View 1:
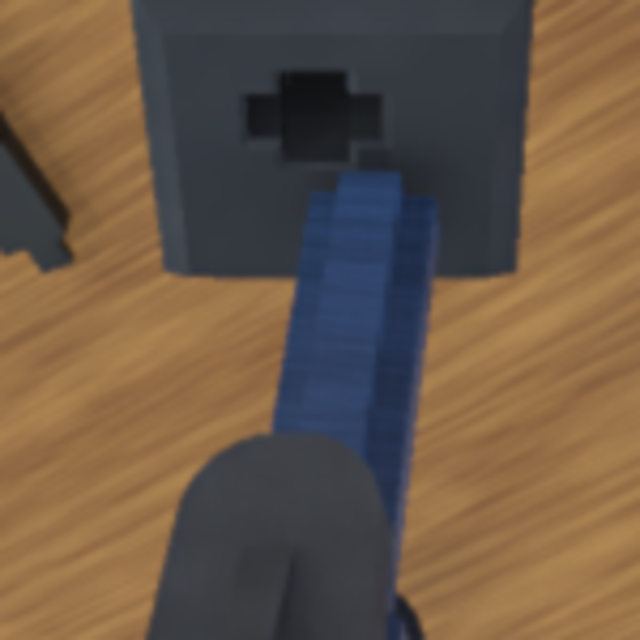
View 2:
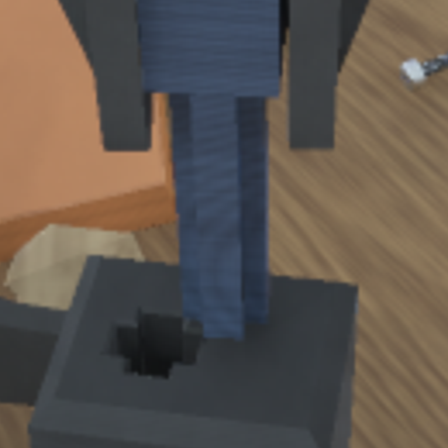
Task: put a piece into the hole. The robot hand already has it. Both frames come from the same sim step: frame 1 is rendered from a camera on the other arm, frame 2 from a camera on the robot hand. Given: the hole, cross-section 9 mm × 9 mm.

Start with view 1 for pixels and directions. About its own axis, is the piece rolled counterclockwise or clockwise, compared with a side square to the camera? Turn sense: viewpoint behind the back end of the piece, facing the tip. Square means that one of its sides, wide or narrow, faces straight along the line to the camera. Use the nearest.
counterclockwise
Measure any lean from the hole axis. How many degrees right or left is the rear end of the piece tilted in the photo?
6.0° left.
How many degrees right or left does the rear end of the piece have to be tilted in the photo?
6.0° right.
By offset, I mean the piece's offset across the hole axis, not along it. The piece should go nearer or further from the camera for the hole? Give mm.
Nearer, 6.6 mm.
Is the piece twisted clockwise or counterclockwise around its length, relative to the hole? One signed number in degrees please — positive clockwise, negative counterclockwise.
-4.4
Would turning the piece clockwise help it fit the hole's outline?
Yes.
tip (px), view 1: (375, 213)
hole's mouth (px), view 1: (314, 121)
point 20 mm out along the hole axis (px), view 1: (306, 366)
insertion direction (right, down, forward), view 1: [0.00, -0.69, 0.73]
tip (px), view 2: (227, 306)
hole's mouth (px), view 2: (155, 341)
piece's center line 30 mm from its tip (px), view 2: (218, 87)
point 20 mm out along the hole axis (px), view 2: (147, 189)
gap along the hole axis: 2.3 mm
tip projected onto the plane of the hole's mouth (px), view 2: (227, 322)
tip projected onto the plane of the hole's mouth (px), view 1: (375, 187)
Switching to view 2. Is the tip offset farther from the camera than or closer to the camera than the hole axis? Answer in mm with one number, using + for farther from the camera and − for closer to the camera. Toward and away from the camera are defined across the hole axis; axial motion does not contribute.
2.5
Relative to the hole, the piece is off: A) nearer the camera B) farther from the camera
B
